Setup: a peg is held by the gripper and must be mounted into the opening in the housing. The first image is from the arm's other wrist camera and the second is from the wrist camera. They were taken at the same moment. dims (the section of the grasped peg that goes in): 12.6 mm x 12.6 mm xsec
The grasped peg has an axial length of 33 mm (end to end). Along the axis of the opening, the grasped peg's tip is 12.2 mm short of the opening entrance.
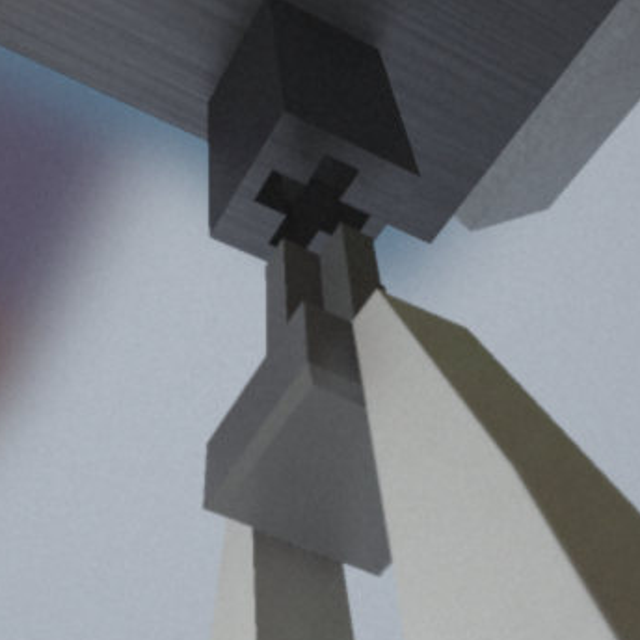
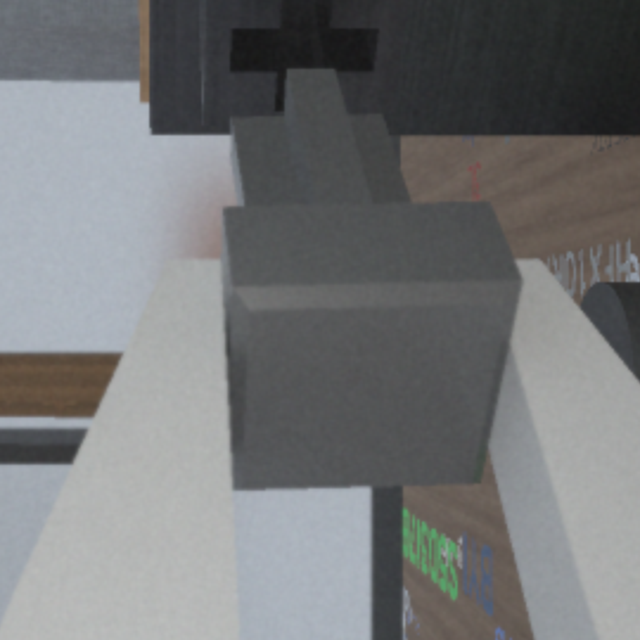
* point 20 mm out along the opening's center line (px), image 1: [329, 312]
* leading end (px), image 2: [305, 135]

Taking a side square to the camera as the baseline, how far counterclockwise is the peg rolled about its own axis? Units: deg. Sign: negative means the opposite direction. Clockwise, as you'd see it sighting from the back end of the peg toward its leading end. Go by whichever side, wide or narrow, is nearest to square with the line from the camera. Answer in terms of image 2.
-15
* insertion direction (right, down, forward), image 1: [0.00, -0.66, 0.75]
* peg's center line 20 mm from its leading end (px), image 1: [337, 390]
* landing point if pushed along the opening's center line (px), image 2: [294, 58]

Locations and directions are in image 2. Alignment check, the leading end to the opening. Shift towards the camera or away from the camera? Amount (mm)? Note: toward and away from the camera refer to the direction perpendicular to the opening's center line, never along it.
0.7 mm towards

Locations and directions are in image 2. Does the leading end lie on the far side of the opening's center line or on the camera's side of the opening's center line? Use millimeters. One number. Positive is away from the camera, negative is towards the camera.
+0.7
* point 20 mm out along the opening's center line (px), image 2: [323, 183]

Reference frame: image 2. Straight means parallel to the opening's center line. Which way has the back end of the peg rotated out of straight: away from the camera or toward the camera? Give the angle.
Toward the camera, 3°

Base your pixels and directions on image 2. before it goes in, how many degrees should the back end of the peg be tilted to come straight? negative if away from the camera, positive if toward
-3°
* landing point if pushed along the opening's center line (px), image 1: [315, 215]

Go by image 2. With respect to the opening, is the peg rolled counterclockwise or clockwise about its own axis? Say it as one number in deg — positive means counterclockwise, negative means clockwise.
0
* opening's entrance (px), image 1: [312, 208]
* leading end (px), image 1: [325, 276]

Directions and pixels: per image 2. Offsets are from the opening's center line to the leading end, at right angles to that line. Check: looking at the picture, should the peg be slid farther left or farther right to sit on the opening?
Farther right

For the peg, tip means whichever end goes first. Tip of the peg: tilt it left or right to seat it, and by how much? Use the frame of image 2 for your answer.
Right by 3°

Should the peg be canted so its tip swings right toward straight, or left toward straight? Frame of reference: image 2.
Right
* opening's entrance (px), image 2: [303, 50]
